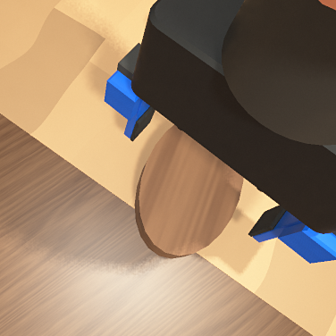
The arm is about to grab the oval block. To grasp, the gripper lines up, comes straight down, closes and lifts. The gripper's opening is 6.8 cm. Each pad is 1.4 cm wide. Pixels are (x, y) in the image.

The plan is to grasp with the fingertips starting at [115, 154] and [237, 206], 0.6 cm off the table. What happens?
It's held firmly, and lifts cleanly.
